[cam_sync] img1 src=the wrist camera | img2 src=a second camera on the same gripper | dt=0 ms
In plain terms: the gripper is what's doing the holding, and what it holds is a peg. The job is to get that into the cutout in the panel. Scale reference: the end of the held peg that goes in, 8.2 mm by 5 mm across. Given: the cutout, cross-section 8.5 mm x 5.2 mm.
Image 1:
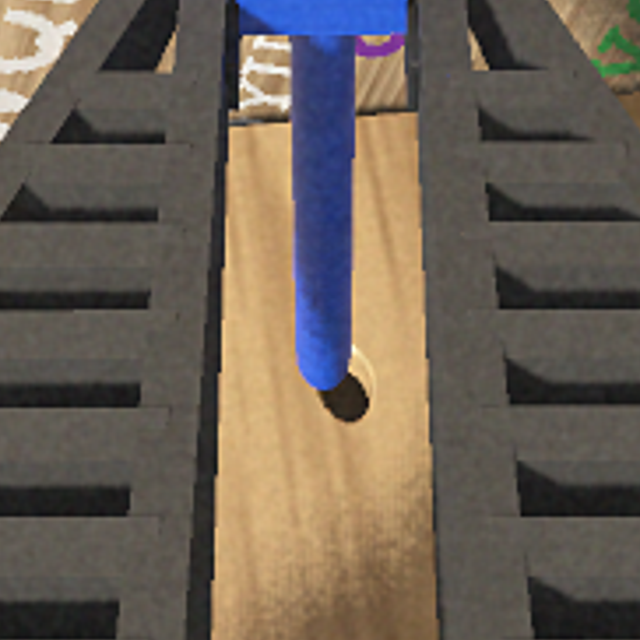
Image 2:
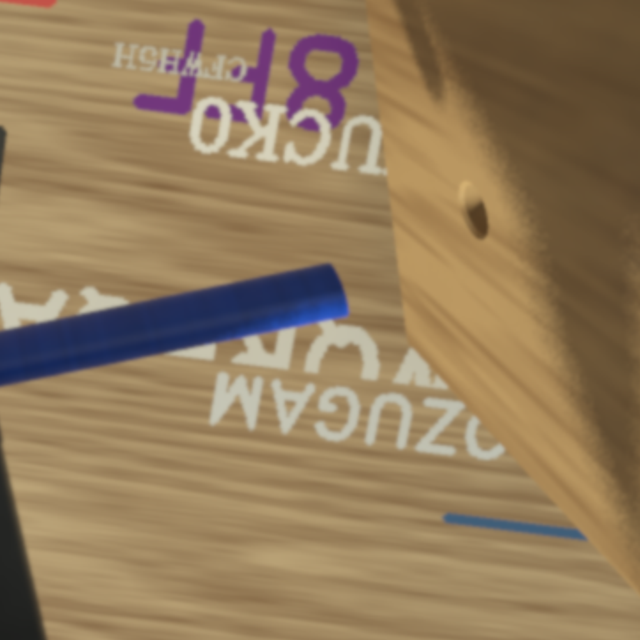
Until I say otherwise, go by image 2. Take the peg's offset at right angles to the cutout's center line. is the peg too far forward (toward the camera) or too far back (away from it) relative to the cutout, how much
too far forward, 5.4 mm
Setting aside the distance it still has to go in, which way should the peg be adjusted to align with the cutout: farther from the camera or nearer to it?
Farther
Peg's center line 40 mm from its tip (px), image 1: [322, 48]
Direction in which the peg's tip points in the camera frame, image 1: [0.01, 0.71, 0.71]
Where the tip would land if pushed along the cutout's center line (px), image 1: [317, 447]
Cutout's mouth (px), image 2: [473, 210]
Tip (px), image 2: [337, 289]
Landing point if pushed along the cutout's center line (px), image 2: [499, 262]
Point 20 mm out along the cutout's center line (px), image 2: [283, 242]
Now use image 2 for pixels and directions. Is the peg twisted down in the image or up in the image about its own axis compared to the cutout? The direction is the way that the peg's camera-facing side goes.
Down
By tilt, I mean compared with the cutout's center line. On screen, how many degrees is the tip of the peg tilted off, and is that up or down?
2°, up
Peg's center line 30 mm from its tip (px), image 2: [49, 348]
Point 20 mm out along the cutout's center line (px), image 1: [356, 261]
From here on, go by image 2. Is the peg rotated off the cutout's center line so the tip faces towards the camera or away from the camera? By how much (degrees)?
Towards, 1 degree
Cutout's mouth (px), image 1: [346, 382]
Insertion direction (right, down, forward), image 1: [-0.03, 0.71, 0.70]
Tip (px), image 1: [323, 350]
